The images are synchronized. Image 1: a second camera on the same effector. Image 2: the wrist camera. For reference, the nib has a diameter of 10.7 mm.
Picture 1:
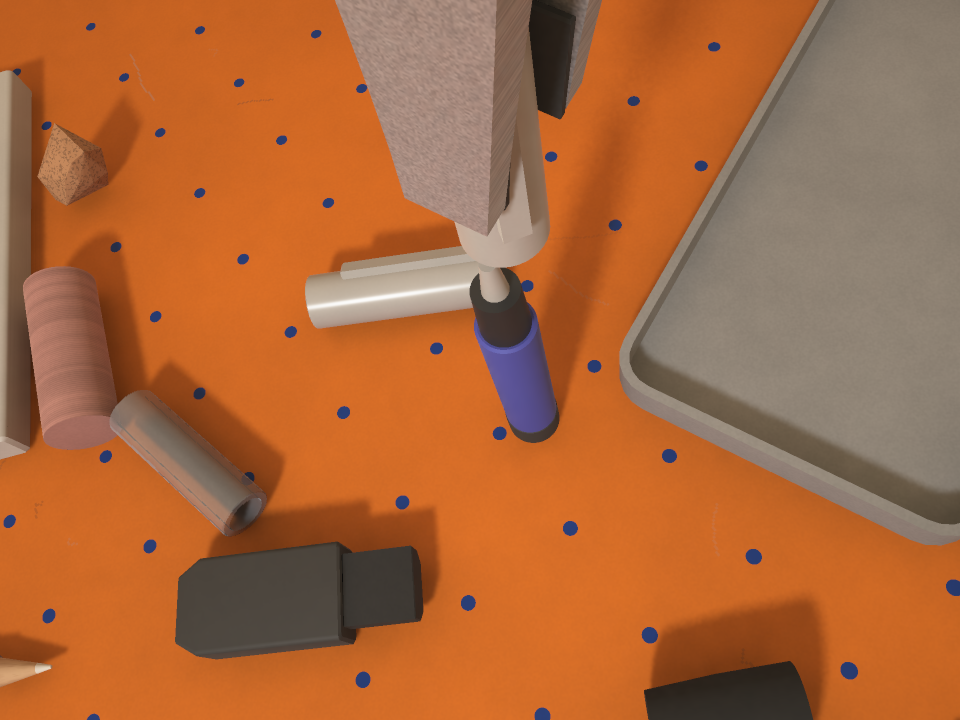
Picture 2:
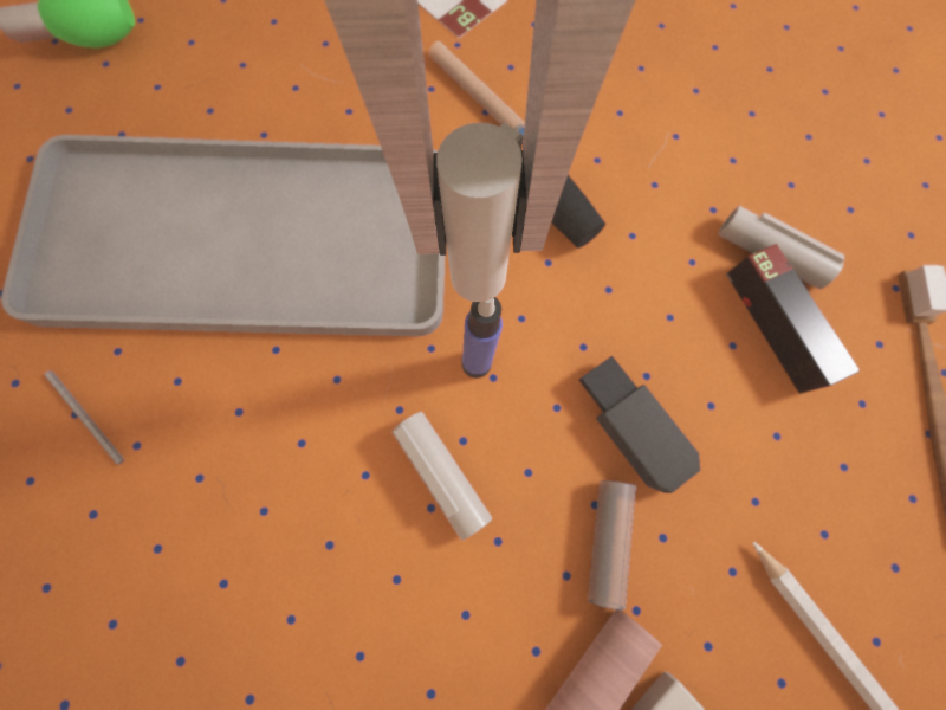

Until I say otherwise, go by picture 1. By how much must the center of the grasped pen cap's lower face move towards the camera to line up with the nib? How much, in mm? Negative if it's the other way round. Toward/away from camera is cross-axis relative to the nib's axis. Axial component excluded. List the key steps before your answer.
Picture 1: bottom at (504, 229), nib at (487, 264)
Picture 2: bottom at (478, 276), nib at (488, 297)
Let g be the gap along the axis, d the offset away from picture 1's camera, and s the offset to the right in picture 1
s ≈ 4.3 mm
In picture 1 it looks 4.7 mm out along the axis: 0.51 g + 0.86 d - 0.02 s = 4.7
In picture 2 it looks 5.2 mm out along the axis: 0.36 g - 0.74 d + 0.56 s = 5.2
Solving: g = 8.7 mm, d = 0.4 mm
Answer: 0.4
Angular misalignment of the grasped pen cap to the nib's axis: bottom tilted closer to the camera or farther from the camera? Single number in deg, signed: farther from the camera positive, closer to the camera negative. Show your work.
If it were straight, the grasped pen cap would be seen about 32° from end-on
It's seen about 34° from end-on
Its upper end leans 34 - 32 = 2° farther from the camera, so its bottom points closer to the camera
Answer: -2
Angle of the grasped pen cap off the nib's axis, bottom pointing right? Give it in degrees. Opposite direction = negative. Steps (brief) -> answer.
Bottom at (504, 229)
10 mm back along its center line: (497, 192)
If it were straight, that would be at (495, 194)
The difference has a component of 1.8 px right
At about 6.52 px/mm, that's 1.8 / 6.52 = 0.3 mm
Its upper end leans asin(0.3 / 10) = 2° that way, so its bottom points left
Answer: -2
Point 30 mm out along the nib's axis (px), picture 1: (456, 160)
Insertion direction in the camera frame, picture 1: [0.16, 0.39, 0.91]
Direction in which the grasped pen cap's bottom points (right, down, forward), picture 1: [0.14, 0.42, 0.90]
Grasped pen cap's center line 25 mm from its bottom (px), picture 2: (478, 232)
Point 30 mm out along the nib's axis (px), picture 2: (496, 251)
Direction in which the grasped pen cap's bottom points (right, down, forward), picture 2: [0.01, 0.24, 0.97]
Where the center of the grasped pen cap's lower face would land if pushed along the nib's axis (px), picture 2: (476, 288)
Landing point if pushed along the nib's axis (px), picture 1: (510, 255)
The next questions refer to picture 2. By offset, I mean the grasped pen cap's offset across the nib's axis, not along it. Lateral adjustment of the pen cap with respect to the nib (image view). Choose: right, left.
Right
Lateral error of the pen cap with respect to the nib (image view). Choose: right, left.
Left
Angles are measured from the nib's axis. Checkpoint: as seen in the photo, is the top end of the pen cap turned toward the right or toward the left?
left
